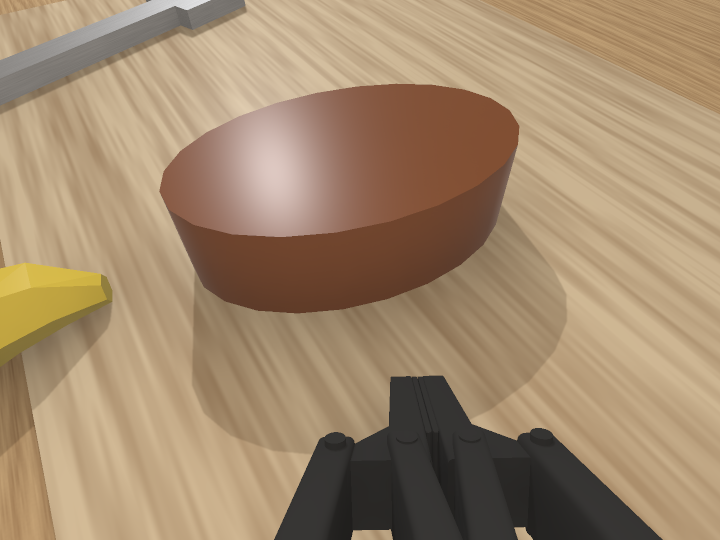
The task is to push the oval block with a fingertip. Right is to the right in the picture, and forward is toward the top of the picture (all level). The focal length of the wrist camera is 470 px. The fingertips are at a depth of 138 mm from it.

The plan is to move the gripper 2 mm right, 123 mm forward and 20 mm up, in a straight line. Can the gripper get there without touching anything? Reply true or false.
false
